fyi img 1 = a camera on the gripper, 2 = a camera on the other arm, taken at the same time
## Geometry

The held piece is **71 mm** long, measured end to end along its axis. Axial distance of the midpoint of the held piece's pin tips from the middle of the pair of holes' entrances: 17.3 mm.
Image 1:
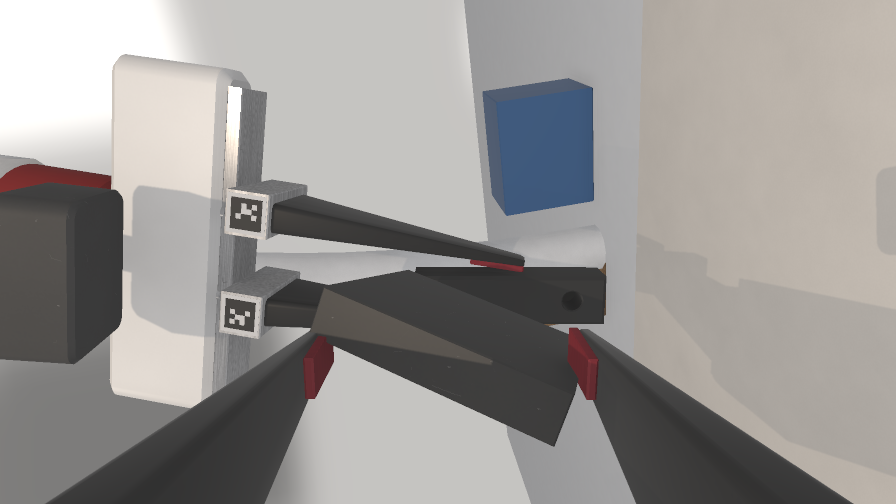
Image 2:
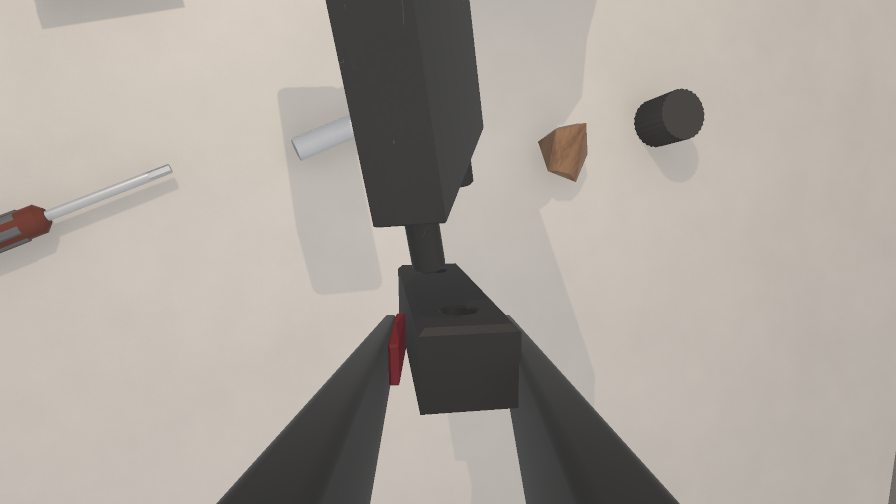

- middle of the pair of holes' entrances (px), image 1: (510, 301)
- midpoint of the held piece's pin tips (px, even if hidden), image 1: (495, 316)
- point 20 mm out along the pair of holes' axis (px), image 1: (516, 318)
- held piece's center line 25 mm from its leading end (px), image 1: (478, 328)
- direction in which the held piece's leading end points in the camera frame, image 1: [0.28, -0.03, 0.96]
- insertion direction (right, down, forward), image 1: [0.01, -0.21, 0.98]
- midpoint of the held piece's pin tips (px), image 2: (448, 218)
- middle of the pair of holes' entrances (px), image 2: (444, 287)
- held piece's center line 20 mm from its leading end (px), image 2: (435, 132)
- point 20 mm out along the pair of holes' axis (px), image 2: (442, 205)
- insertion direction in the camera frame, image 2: [0.01, 0.99, 0.14]
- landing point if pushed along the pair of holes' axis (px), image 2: (449, 293)
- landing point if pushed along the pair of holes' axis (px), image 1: (491, 301)
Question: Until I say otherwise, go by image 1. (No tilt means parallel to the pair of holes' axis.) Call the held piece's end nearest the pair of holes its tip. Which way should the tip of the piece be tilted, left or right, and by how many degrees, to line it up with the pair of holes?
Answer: Left, 13 degrees
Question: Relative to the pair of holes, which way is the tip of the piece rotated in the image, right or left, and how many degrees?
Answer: Right, 13 degrees
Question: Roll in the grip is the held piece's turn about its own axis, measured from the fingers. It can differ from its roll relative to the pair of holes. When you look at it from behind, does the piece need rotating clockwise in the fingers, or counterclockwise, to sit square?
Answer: counterclockwise
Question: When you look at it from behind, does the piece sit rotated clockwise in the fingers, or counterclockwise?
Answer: clockwise
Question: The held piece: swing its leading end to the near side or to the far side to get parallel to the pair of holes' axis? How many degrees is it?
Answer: 14° to the near side
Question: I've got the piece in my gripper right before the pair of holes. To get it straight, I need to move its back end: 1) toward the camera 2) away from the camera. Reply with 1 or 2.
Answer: 2
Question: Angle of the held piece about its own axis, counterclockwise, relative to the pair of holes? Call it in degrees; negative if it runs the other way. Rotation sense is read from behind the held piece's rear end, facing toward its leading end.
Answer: -18
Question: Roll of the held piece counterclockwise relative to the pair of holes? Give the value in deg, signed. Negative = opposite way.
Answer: -18
